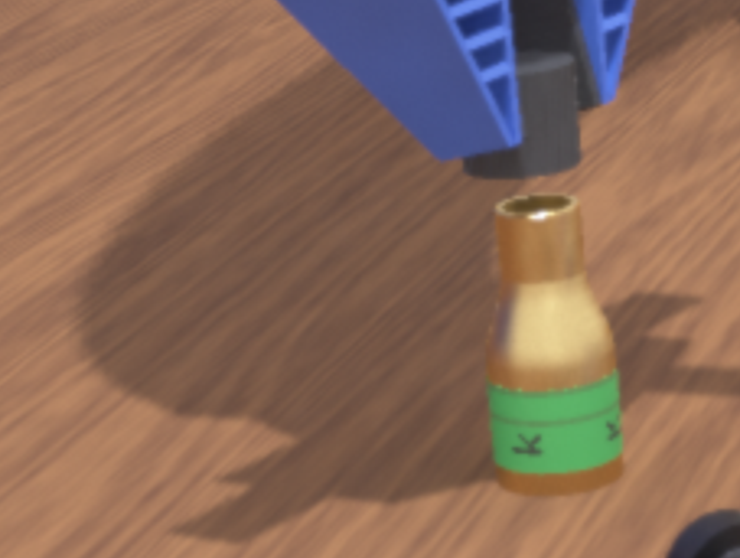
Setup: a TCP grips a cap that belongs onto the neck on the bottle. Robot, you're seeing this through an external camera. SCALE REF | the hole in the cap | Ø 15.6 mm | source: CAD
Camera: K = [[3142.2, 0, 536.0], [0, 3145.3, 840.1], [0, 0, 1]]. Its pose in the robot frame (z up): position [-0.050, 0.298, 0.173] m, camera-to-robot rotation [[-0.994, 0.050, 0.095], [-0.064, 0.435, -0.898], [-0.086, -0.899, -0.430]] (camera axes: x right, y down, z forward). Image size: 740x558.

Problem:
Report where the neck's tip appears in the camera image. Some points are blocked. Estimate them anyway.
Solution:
[536, 204]

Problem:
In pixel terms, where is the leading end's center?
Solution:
[522, 165]

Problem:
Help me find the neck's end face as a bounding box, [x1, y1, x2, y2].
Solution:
[494, 193, 579, 215]

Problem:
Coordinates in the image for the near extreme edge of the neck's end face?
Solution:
[537, 215]

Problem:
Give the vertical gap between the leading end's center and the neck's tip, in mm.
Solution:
5.9

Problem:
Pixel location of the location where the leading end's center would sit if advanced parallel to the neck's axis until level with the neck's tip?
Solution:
[525, 201]

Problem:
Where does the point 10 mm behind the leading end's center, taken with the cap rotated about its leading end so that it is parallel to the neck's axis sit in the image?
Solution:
[516, 103]

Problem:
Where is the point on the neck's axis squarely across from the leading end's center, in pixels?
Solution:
[533, 168]

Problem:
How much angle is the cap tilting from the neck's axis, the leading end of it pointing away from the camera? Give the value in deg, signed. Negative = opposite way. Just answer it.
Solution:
-1

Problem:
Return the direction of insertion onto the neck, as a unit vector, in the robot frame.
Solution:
[0.00, 0.00, -1.00]

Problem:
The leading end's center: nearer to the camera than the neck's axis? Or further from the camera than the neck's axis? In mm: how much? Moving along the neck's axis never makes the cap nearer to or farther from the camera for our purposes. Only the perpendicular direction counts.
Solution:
2.6 mm further

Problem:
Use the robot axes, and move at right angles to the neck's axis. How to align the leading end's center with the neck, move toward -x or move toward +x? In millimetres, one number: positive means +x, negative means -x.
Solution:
-2.0

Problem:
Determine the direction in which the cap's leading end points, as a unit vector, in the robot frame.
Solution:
[0.01, 0.02, -1.00]

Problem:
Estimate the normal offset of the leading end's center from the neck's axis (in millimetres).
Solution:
3.1
